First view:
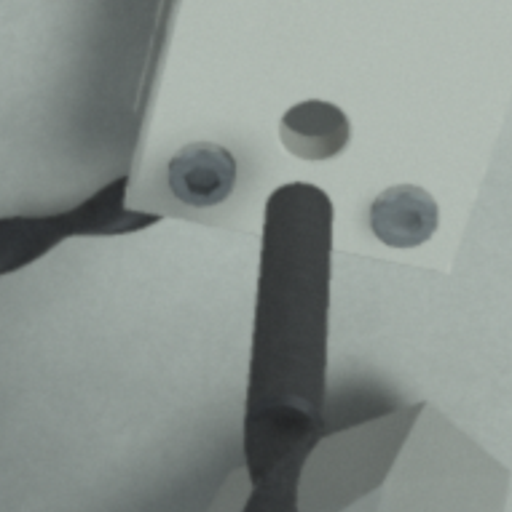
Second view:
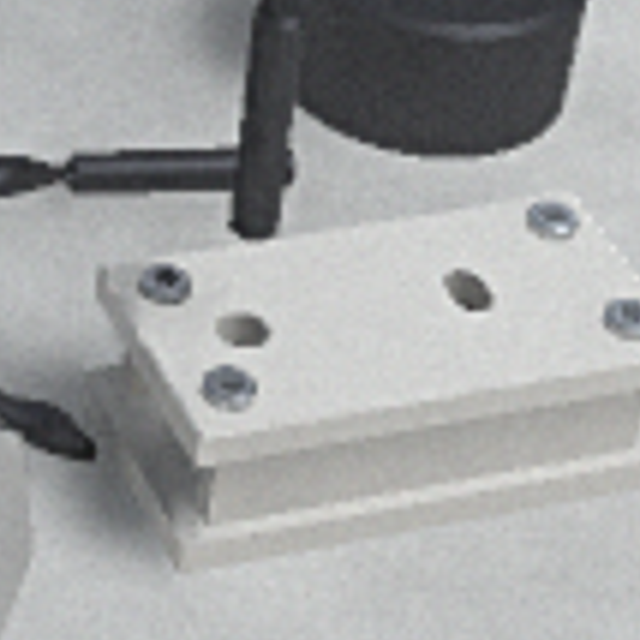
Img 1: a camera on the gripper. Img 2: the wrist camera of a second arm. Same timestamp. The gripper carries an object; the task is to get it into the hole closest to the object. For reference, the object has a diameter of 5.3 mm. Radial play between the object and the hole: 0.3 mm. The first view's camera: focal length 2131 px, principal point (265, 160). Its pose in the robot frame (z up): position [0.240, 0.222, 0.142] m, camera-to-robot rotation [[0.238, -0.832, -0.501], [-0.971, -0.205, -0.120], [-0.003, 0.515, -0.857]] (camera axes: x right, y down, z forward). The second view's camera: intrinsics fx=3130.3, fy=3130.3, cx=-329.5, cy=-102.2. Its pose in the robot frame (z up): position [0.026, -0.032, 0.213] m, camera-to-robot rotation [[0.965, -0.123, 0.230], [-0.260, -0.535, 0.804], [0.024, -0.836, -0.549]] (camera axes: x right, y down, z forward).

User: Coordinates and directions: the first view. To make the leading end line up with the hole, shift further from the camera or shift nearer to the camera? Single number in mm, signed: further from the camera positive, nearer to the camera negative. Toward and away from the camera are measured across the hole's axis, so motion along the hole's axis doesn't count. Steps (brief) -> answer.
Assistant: The first view: leading end at (299, 207), hole at (313, 132)
The second view: leading end at (253, 230), hole at (242, 328)
Let g be the gap along the axis, d the offset away from the first view's camera, and s the offset to the right in the first view
s ≈ -1.3 mm
In the first view it looks 5.7 mm out along the axis: 0.5 g + 0.86 d + 0.01 s = 5.7
In the second view it looks 10.3 mm out along the axis: 0.77 g - 0.46 d - 0.45 s = 10.3
Solving: g = 12.3 mm, d = -0.5 mm
Final answer: 0.5
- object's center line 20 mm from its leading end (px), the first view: (288, 361)
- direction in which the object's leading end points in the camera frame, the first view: [0.05, -0.51, 0.86]
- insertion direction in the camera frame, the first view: [0.00, -0.52, 0.86]
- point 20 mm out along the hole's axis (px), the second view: (266, 181)
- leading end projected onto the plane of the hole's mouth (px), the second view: (238, 319)
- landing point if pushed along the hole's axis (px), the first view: (297, 126)
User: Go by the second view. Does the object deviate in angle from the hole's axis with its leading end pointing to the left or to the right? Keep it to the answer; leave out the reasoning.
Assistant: right
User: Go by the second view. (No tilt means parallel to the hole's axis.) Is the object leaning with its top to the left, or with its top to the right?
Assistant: Top to the left
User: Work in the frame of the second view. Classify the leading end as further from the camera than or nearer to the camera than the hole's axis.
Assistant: further
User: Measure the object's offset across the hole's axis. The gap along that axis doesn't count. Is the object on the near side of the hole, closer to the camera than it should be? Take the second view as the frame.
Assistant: No
